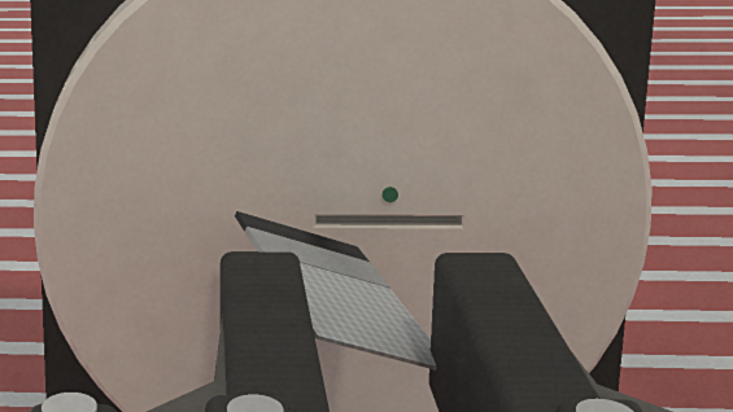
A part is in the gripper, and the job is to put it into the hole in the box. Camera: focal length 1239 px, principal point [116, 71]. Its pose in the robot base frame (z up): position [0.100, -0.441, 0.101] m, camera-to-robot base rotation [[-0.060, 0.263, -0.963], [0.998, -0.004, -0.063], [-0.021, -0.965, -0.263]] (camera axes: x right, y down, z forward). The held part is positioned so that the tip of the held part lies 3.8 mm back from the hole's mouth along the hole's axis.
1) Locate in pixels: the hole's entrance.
[388, 221]

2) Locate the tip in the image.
[297, 231]

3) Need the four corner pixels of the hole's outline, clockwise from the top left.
[316, 216], [462, 217], [461, 226], [315, 225]

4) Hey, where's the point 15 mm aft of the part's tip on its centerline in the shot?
[343, 294]

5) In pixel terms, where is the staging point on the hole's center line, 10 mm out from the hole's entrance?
[401, 253]

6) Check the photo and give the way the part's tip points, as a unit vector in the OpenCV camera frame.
[-0.22, -0.37, 0.90]

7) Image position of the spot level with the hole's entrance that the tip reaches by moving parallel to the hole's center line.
[294, 219]

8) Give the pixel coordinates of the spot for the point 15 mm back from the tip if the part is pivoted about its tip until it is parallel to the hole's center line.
[307, 282]

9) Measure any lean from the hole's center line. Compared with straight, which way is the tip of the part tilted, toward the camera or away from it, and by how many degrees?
Toward the camera, 12°

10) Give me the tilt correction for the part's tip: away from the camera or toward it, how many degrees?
Away from the camera, 12°

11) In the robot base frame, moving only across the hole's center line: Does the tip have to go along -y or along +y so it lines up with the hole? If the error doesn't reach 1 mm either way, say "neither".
+y

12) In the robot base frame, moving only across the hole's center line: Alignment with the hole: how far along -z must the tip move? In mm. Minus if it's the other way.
0.2

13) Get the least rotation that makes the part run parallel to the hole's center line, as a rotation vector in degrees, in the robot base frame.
[0, -7, -16]

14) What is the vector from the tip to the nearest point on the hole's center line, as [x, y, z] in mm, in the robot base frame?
[0.0, 12.0, -0.2]

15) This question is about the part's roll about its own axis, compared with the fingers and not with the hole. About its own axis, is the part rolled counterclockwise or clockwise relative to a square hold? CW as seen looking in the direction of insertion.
Clockwise

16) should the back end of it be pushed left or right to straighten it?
left

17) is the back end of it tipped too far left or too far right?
right

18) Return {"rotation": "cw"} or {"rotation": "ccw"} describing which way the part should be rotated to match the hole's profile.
{"rotation": "ccw"}

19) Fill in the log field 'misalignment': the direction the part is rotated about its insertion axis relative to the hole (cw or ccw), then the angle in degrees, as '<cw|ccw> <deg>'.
cw 24
